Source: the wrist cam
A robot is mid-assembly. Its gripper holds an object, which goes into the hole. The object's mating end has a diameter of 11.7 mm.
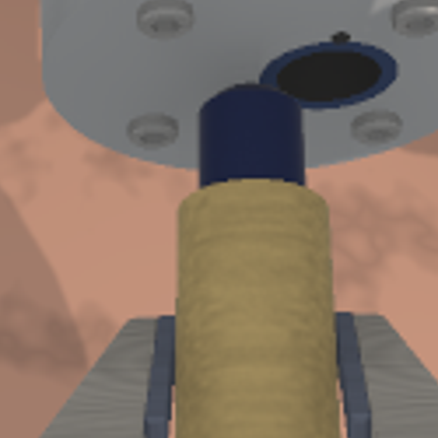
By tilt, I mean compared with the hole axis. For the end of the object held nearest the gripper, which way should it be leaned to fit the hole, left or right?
right

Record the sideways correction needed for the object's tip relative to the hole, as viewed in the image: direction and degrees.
Left, 3°

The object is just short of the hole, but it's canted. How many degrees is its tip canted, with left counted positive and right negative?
-3°

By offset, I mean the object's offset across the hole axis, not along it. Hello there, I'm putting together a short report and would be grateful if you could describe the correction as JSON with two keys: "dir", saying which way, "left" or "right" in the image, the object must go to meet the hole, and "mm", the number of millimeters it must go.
{"dir": "right", "mm": 9.0}

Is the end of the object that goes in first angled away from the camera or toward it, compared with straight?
away

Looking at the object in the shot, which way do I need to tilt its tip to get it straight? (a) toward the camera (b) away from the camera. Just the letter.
a
